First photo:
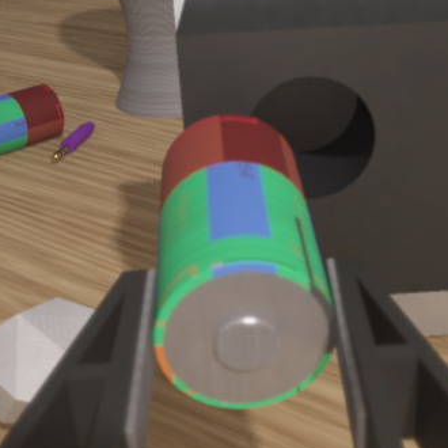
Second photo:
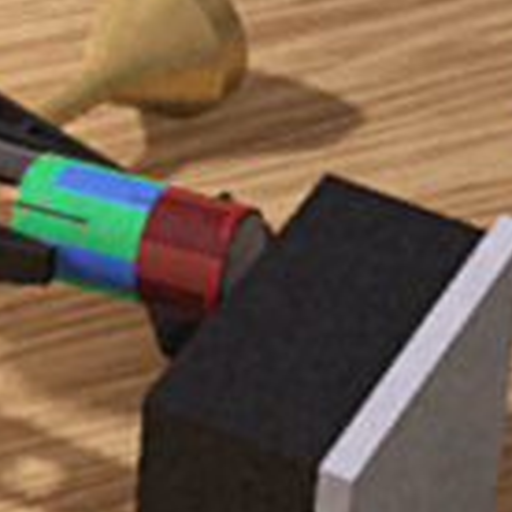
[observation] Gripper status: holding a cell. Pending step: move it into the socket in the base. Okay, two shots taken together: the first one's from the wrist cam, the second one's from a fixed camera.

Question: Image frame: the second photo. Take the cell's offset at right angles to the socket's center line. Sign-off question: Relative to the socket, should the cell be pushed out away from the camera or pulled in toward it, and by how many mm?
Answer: In toward the camera, 14 mm

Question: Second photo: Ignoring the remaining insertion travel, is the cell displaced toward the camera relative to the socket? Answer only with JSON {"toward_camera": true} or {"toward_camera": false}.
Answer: {"toward_camera": false}

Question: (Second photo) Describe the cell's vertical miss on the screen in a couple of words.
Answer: Too far up

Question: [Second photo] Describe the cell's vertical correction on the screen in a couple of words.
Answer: Move it down

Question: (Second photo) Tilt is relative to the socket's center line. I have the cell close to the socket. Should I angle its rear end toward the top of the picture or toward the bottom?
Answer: Top
